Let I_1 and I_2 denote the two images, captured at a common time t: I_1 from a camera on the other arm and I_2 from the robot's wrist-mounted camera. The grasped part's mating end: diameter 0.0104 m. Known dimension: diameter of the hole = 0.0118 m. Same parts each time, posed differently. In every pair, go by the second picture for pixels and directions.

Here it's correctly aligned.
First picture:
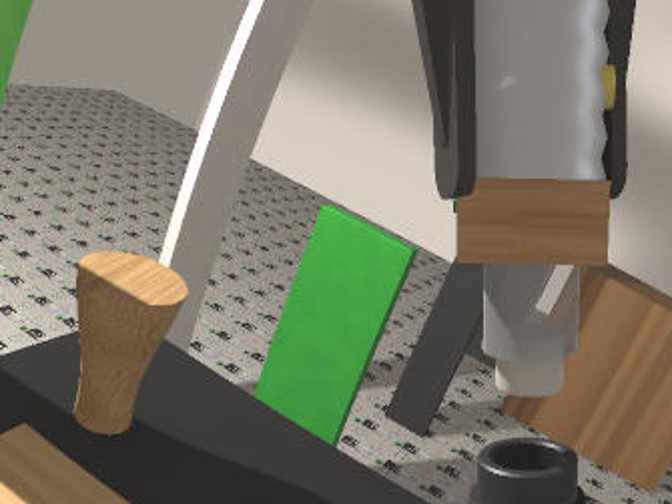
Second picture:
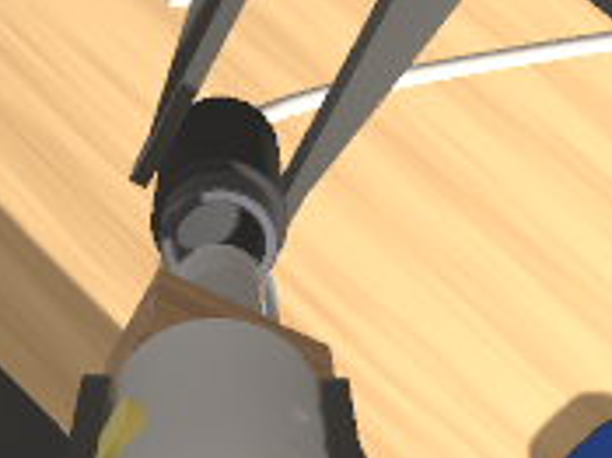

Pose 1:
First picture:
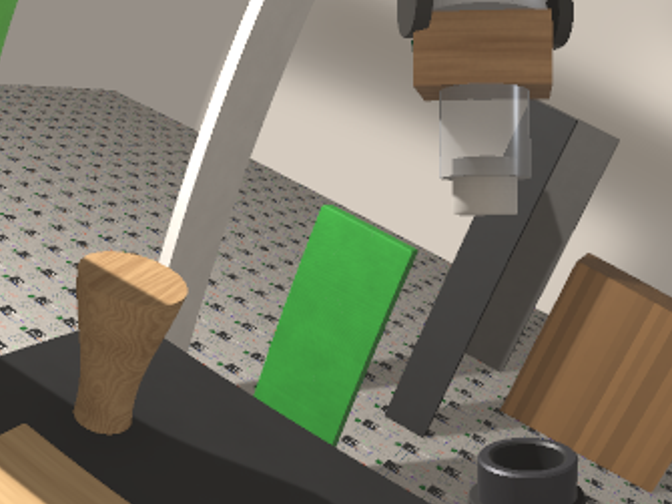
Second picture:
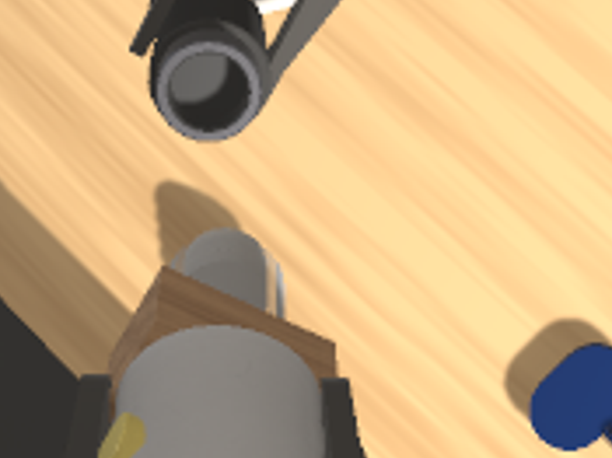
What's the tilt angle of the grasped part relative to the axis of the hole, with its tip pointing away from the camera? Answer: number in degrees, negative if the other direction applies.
-5.0

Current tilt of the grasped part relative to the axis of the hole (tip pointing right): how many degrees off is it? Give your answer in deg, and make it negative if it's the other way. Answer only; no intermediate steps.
1.1

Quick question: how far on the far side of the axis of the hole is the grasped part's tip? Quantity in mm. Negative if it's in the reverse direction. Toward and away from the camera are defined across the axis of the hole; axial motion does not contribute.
11.2

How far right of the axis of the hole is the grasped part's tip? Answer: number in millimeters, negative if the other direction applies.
2.8
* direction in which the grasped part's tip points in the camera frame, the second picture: [0.03, -0.31, 0.95]

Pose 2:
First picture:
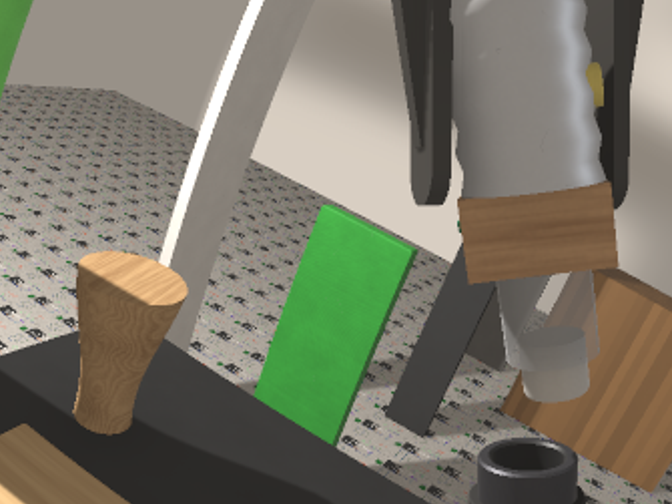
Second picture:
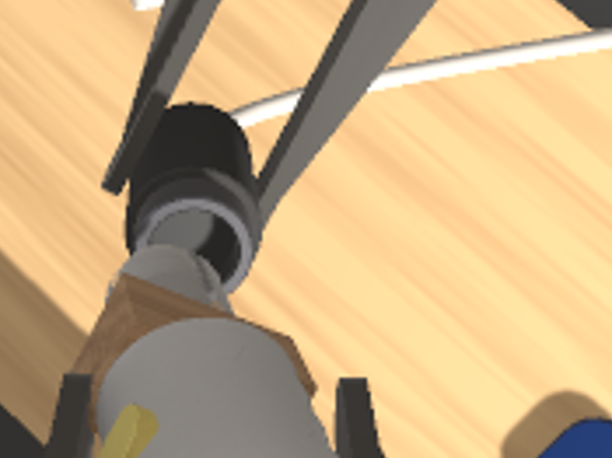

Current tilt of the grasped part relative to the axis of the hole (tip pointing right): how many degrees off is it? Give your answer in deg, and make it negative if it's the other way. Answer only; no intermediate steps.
-8.8

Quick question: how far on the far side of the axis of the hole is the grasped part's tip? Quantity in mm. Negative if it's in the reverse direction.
-0.6

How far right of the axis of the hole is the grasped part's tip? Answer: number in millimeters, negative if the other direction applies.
-4.5
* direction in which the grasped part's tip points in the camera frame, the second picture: [-0.17, -0.23, 0.96]
